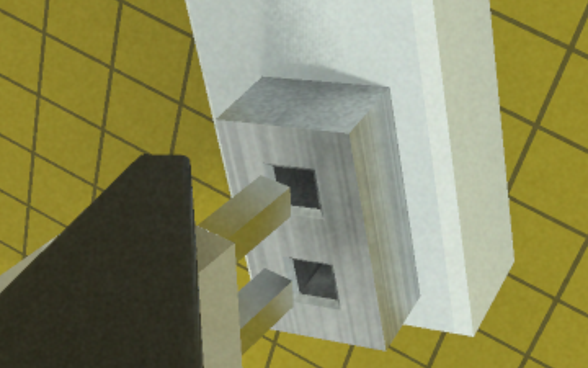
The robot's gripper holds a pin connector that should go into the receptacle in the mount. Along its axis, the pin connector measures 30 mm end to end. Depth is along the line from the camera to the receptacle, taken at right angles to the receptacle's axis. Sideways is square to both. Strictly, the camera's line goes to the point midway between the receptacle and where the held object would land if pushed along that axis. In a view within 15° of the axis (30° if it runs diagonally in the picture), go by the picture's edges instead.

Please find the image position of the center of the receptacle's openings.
(302, 238)
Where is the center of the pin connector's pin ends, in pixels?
(277, 242)
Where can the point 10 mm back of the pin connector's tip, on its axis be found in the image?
(214, 298)
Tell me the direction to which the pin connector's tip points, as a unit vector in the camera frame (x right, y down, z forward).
[0.53, -0.45, 0.72]
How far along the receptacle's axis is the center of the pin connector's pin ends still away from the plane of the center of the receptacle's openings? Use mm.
5 mm
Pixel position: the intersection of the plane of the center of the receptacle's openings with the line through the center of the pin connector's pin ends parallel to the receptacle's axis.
(301, 214)
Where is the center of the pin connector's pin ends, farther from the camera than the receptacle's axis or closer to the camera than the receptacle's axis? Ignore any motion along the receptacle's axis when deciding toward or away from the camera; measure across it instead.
Closer
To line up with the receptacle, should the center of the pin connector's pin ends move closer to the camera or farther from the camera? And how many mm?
3 mm farther
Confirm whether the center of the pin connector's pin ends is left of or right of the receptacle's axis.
Left
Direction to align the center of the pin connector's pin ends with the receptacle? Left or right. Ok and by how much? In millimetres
2 mm right
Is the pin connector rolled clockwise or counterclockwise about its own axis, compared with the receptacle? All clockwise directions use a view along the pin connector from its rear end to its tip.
Clockwise
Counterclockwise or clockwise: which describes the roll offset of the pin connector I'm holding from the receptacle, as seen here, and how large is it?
Clockwise, 10°.
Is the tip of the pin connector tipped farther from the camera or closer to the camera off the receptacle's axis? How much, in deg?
5 deg closer
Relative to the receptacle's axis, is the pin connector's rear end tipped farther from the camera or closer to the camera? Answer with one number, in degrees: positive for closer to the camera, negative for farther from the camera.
-5
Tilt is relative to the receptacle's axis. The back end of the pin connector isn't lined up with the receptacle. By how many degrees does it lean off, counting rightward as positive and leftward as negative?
-7°
